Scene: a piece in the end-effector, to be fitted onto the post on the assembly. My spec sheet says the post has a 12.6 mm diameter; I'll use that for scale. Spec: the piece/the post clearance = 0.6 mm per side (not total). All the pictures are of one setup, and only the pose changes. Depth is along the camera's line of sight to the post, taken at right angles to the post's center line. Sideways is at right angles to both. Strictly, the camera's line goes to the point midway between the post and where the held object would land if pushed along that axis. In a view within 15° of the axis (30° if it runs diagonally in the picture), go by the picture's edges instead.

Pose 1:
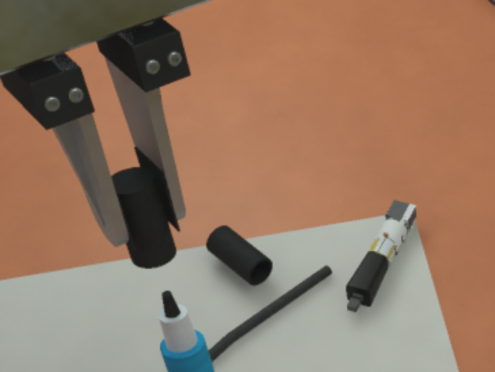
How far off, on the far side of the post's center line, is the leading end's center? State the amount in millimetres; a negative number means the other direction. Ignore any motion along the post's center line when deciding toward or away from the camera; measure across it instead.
0
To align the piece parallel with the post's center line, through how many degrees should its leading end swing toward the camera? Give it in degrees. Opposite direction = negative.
0.0
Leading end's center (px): (154, 255)

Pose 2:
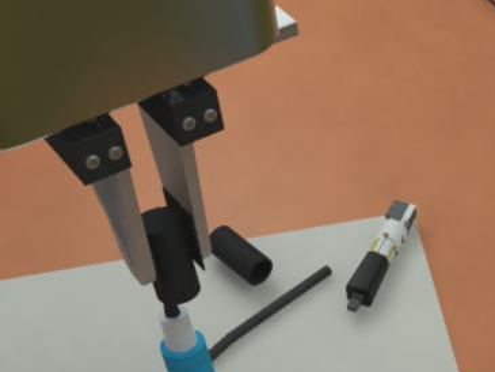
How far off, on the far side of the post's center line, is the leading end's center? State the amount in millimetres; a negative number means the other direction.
-2
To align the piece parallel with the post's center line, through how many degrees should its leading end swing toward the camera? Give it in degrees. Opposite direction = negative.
-0.1
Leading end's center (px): (178, 291)

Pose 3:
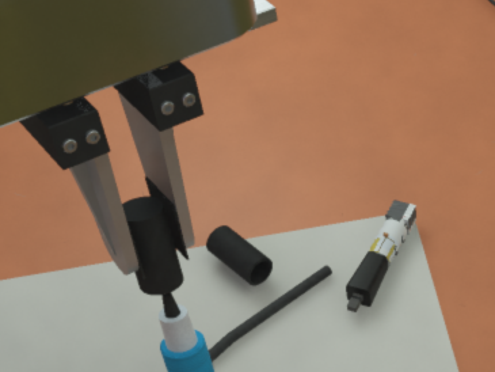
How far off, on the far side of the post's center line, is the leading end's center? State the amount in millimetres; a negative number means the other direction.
2
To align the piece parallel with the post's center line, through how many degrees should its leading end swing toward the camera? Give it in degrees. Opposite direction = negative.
-2.5
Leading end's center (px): (161, 282)

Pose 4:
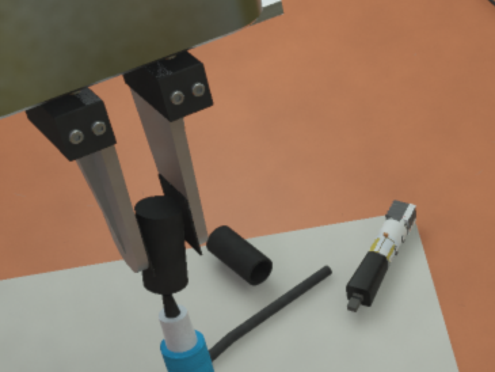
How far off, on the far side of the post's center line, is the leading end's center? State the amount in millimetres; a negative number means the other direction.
1
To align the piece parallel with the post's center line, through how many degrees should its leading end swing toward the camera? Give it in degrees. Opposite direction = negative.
-1.5
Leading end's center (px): (165, 282)

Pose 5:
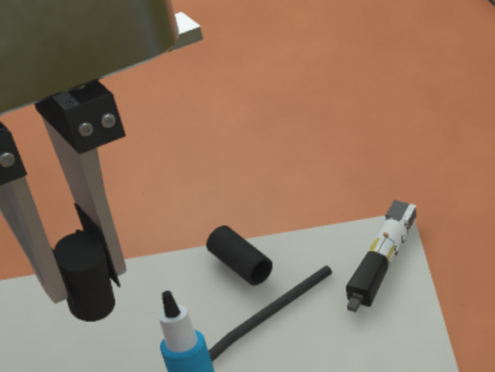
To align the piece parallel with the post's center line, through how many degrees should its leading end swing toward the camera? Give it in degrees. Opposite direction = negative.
20.2
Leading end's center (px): (91, 303)
